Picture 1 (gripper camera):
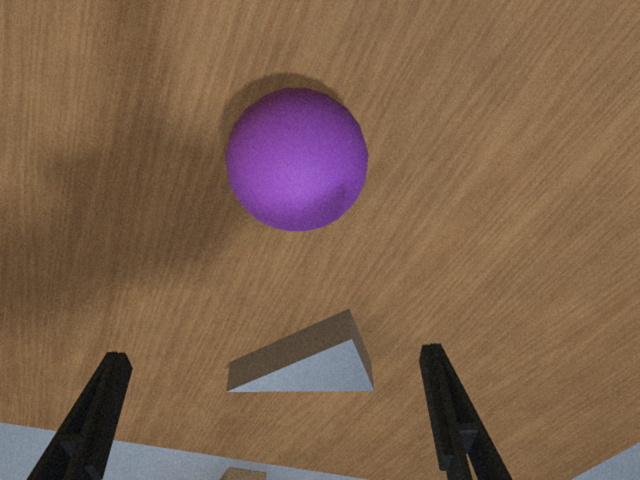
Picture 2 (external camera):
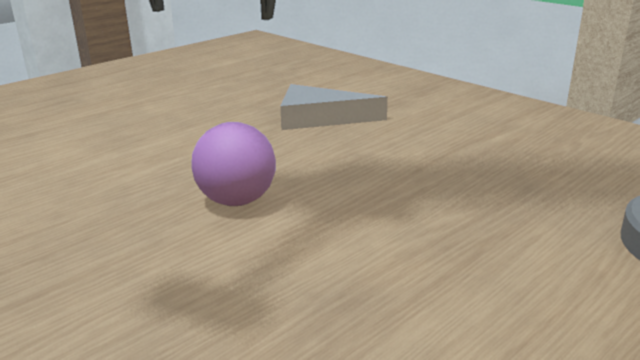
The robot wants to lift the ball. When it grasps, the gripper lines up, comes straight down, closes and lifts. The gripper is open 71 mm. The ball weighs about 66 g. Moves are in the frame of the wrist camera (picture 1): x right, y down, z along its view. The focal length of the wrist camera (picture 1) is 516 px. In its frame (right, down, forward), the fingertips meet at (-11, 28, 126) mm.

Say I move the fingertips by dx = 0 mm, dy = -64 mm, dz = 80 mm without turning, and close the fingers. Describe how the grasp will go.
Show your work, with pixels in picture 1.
Open fingertips: (204, 153) and (381, 149)
Their height above the table: 36 mm
Way in: clear.
The fingers overlap it by 22 mm from their tips.
Width at the pads: 55 mm
Once gripped, the pads press on it about 20° from head-on.
Weight: about 66 g
Center of mass: (297, 161), 9 mm horizontally from the middle of where it's gripped
The pads can hold that.
Answer: It's held firmly, and lifts cleanly.
